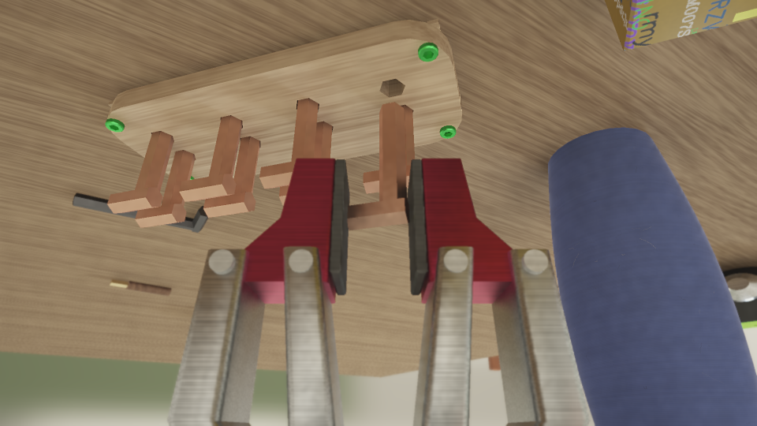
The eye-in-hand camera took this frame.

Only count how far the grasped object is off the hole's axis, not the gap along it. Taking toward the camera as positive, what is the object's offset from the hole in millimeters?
1 mm
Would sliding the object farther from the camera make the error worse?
No
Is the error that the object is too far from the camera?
No
